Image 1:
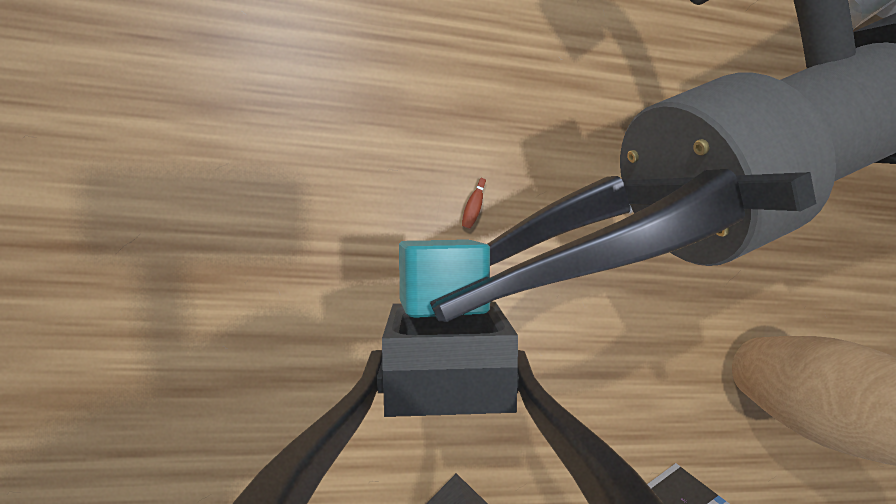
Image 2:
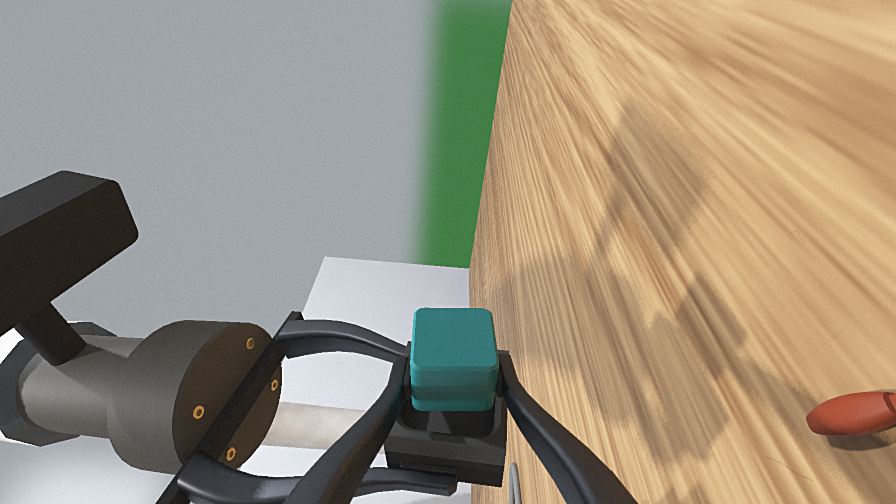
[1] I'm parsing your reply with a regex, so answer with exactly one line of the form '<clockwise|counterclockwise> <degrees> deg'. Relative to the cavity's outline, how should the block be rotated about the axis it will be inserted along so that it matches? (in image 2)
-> clockwise 9 deg
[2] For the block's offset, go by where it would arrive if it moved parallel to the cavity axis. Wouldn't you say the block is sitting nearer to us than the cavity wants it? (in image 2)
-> No
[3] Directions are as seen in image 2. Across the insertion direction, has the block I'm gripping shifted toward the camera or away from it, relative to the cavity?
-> It has shifted away from the camera.
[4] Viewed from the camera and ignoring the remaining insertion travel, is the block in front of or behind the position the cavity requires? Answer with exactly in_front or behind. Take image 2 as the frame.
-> behind
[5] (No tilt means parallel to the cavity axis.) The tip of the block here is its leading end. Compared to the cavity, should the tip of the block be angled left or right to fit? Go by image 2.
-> Right.
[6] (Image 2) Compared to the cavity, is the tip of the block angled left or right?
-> Left.
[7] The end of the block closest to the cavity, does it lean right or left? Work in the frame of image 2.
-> It leans left.
